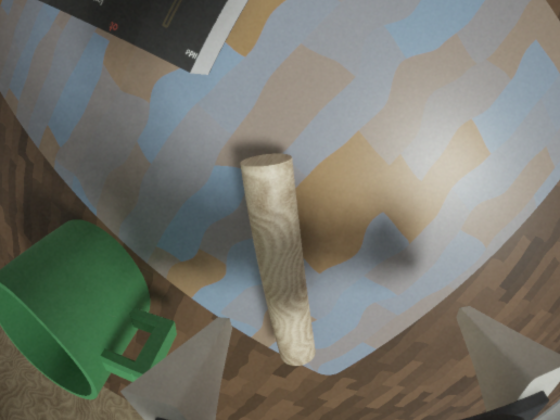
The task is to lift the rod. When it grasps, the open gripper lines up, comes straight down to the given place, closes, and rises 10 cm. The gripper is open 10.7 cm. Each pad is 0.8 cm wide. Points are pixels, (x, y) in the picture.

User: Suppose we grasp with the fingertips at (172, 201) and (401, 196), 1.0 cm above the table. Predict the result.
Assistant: It's held firmly, and lifts cleanly.
